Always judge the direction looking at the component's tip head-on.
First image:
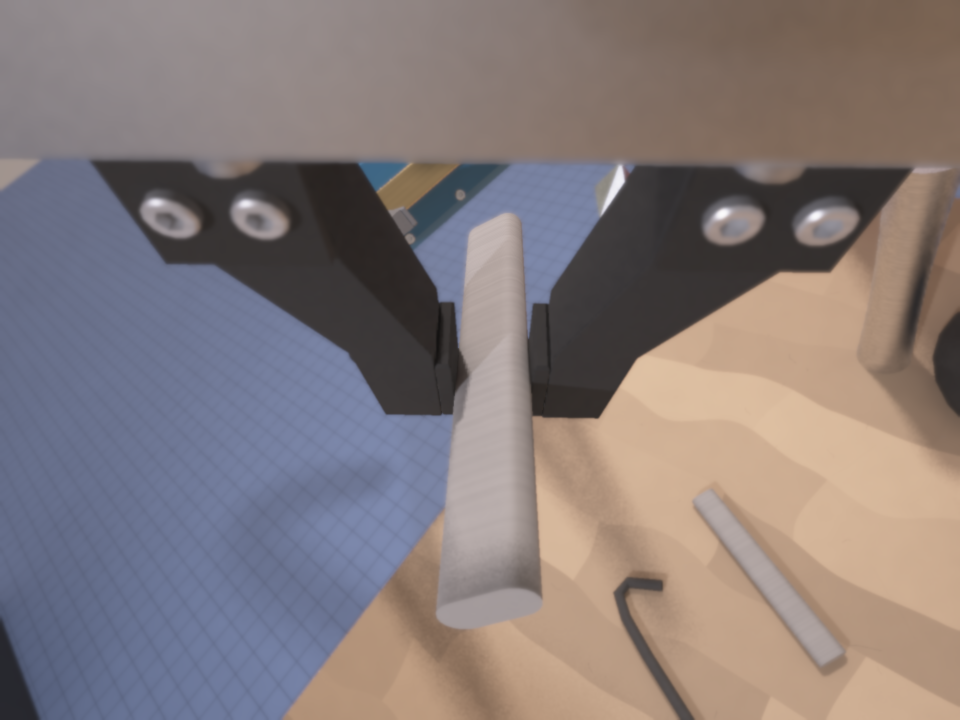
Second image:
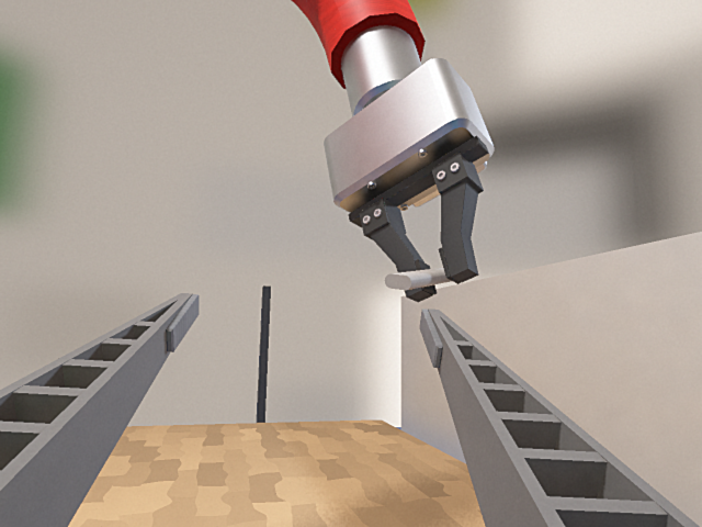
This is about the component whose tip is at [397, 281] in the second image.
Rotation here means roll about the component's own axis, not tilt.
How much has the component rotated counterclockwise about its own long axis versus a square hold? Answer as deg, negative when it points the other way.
-30
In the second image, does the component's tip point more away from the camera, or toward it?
Toward
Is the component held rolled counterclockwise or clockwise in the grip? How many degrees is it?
30 degrees clockwise
